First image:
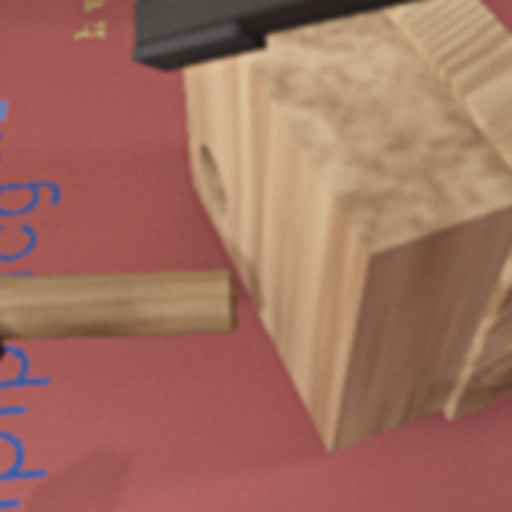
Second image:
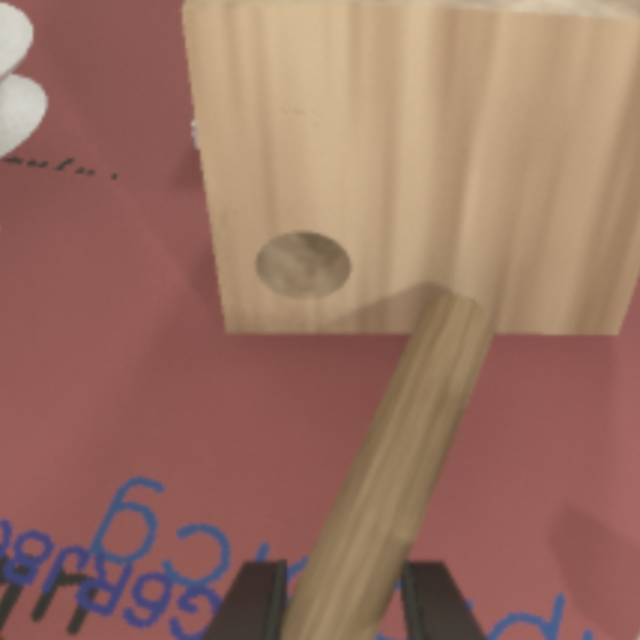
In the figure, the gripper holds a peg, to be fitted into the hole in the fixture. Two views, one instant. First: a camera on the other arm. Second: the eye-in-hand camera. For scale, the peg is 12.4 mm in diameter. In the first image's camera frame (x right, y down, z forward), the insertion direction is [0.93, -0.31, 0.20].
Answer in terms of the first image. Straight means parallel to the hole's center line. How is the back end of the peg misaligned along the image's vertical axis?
Tilted up

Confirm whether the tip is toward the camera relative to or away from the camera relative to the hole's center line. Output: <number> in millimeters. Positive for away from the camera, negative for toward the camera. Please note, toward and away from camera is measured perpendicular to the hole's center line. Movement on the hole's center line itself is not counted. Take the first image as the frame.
-10.0

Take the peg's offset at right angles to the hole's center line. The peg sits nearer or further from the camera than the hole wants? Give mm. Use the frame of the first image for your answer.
Nearer, 10.0 mm.

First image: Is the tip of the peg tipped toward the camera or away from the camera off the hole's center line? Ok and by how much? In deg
13 deg toward

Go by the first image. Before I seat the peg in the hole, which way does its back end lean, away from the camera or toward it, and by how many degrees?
Away from the camera, by 13 degrees.
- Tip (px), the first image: [237, 301]
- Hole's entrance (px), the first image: [213, 180]
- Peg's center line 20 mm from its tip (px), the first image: [134, 304]
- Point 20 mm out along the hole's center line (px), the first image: [121, 210]
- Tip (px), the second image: [460, 315]
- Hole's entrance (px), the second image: [303, 267]
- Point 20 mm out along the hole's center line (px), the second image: [299, 361]
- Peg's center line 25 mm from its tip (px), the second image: [412, 432]
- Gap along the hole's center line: 5.6 mm
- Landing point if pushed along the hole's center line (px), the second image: [457, 291]
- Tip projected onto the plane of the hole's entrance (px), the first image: [263, 292]
